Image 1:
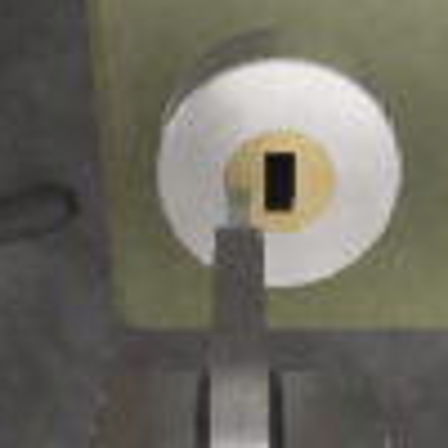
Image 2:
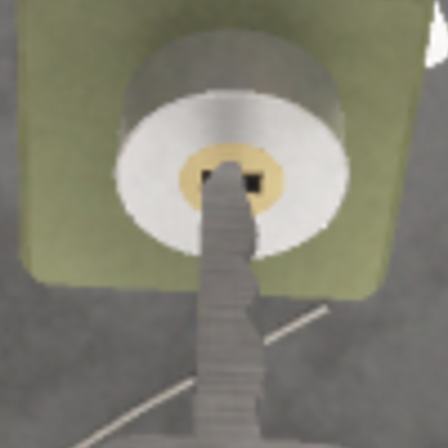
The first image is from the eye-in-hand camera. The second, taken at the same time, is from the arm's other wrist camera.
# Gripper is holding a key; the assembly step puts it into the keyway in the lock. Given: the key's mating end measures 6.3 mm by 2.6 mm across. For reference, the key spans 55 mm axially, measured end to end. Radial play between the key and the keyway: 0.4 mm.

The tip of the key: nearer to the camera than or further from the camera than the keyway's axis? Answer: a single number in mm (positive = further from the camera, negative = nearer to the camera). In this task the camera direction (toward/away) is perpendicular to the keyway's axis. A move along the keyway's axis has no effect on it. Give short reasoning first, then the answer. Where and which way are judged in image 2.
Image 2: tip at (230,169), keyway at (231,181)
Image 1: tip at (238,195), keyway at (279,183)
Let g be the gap along the axis, d the offset away from image 2's camera, and s the offset to the right in image 2
s ≈ -0.1 mm
In image 2 it looks -1.2 mm out along the axis: 0.77 g + 0.63 d = -1.2
In image 1 it looks -4.5 mm across the axis (right is positive): 1.0 d + 0.02 s = -4.5
Solving: g = 2.1 mm, d = -4.5 mm
Answer: -4.5
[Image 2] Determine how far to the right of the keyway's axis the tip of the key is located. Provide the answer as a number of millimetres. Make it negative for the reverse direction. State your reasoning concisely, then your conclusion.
Tip at (230,169), keyway at (231,181)
Gap along the axis ≈ 2.2 mm
Pushed straight in, it lands at (230,153)
Its miss has a component of 0.9 px to the left
Scale that way ≈ 8.78 px/mm
Offset = 0.9 / 8.78 = 0.1 mm
Answer: -0.1
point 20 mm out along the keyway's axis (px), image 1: (286,277)
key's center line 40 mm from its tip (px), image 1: (239,427)
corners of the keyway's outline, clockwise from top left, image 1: (264,152), (296,152), (294,212), (263,212)
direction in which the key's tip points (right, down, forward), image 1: [-0.02, -0.64, 0.77]
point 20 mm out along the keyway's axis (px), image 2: (231,361)
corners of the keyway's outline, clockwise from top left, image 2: (201,169), (263,172), (261,193), (200,190)
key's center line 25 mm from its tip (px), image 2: (230,412)
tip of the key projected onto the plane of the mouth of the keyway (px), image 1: (238,186)
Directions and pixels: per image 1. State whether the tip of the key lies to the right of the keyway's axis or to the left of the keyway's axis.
left
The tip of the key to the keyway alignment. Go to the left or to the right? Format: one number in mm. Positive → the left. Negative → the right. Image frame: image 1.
-4.5
